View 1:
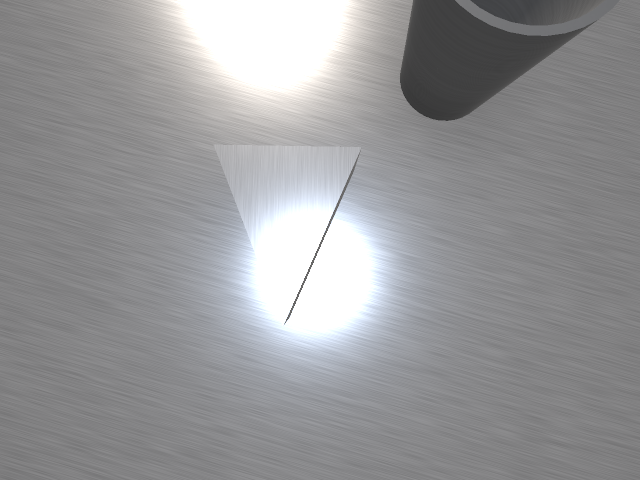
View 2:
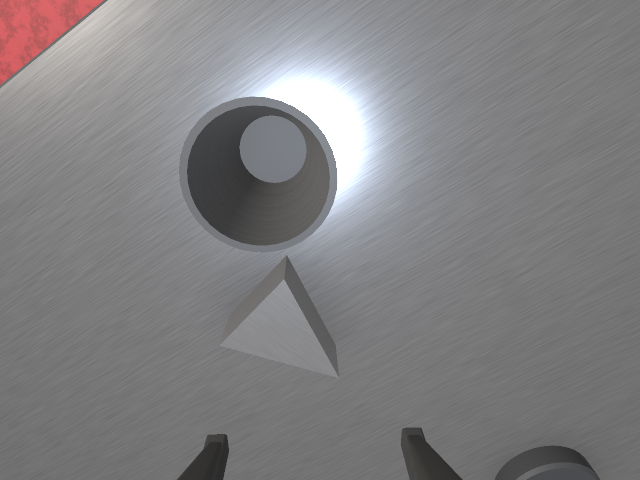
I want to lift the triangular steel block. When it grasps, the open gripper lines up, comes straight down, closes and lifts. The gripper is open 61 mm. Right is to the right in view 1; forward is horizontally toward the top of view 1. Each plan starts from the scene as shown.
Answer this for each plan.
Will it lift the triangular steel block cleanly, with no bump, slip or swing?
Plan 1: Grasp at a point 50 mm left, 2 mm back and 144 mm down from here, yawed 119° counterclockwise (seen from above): No
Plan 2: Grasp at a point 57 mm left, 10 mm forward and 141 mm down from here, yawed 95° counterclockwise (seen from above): No
